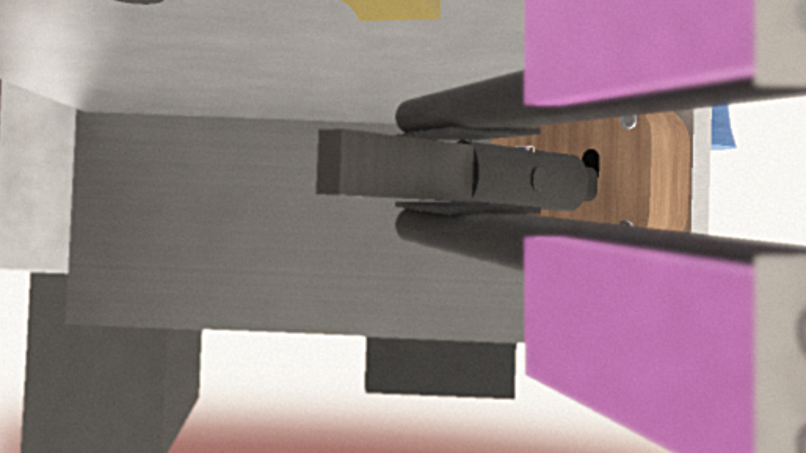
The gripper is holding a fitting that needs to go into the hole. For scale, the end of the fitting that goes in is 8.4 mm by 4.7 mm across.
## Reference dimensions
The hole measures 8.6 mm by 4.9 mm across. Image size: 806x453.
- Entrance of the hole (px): [590, 165]
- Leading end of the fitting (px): [589, 184]
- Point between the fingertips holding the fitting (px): [433, 170]
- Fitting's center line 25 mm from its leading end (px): [534, 179]
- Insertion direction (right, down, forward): [0.75, 0.05, 0.65]
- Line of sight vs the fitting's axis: 28°
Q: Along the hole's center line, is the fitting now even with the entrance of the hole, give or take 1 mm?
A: Yes
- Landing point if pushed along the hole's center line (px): [589, 184]
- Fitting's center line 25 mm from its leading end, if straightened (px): [530, 179]
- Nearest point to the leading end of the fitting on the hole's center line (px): [590, 165]
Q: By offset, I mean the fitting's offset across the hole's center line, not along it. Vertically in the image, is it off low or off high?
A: Low
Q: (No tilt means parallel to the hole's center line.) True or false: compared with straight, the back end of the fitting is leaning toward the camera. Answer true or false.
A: true
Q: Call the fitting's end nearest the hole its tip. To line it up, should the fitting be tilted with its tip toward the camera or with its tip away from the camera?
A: Tilt it 2° with its tip toward the camera.
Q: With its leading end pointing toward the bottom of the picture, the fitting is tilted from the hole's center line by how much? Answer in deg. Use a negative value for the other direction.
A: 0
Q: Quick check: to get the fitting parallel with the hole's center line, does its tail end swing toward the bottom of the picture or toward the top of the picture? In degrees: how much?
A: 0°
